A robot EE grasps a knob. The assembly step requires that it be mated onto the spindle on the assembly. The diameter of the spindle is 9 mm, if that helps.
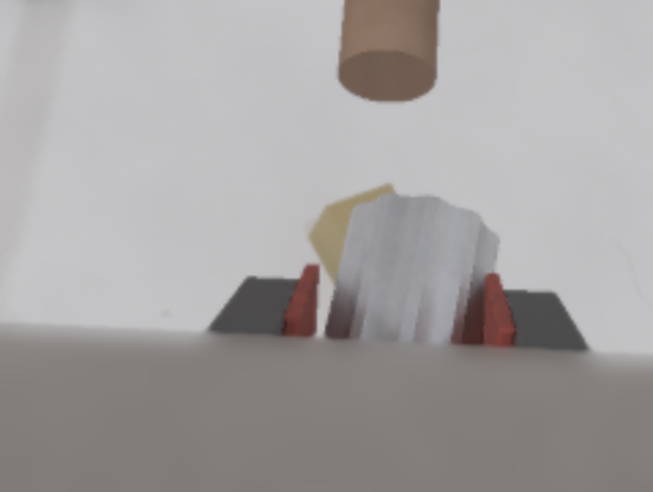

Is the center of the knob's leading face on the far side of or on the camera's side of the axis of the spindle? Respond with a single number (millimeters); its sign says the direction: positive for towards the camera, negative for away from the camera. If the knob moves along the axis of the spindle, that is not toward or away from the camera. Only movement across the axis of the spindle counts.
-15

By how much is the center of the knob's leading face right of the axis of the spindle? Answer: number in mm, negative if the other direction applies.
4

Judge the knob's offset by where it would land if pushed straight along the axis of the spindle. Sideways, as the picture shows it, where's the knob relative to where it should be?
Too far right

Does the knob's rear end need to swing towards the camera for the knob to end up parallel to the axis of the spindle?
No

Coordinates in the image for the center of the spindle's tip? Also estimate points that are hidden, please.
(386,77)

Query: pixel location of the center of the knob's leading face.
(423,233)

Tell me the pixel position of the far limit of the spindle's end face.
(386,102)

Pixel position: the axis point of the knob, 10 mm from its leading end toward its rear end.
(405,330)

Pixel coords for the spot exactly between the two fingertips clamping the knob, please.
(397,362)

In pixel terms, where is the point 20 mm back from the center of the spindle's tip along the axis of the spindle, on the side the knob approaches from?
(372,286)

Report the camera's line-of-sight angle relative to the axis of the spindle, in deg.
58°

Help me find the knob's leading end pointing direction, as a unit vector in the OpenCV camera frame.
[0.16, -0.74, 0.65]

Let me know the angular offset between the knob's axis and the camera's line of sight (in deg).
61°

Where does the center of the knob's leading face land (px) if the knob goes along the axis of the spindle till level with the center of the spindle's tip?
(427,161)
